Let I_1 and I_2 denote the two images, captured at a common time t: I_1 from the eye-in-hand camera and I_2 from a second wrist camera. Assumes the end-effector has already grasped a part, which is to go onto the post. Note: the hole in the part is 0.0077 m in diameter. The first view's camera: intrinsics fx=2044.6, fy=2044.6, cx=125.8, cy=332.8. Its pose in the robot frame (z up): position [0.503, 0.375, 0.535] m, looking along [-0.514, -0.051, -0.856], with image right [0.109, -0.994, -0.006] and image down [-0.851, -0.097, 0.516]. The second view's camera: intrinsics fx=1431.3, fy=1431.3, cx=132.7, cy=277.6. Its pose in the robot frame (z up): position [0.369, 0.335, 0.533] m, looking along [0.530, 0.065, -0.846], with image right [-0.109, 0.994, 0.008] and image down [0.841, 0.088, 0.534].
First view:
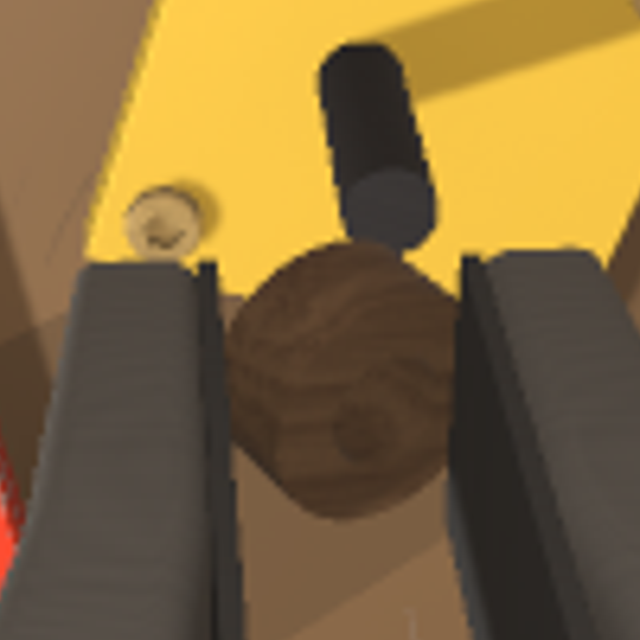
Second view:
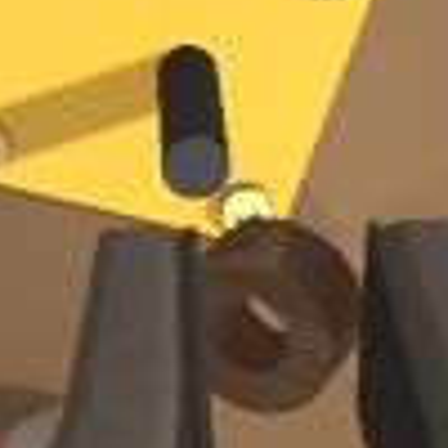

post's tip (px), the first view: (390, 213)
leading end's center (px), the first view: (316, 349)
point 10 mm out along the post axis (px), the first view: (405, 282)
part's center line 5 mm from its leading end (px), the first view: (361, 388)
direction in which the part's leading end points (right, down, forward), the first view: [-0.49, -0.47, 0.74]
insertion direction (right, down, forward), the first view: [0.01, -0.52, 0.86]
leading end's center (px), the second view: (284, 295)
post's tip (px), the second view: (196, 168)
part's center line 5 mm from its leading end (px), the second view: (260, 321)
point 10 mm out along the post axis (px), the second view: (201, 217)
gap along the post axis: 21.3 mm
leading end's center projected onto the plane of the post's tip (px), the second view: (263, 182)
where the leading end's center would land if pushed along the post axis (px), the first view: (294, 194)
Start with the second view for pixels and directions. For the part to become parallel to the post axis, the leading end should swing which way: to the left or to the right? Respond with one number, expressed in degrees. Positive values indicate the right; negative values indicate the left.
-29
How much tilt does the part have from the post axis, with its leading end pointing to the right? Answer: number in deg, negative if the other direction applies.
29
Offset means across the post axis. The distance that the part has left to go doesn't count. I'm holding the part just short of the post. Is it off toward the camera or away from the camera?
It's off away from the camera.
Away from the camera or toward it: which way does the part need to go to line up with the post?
toward
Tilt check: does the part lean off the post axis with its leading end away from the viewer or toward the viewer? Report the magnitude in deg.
away, 7°
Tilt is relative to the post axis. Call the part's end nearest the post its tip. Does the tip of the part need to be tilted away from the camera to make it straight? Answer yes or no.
no
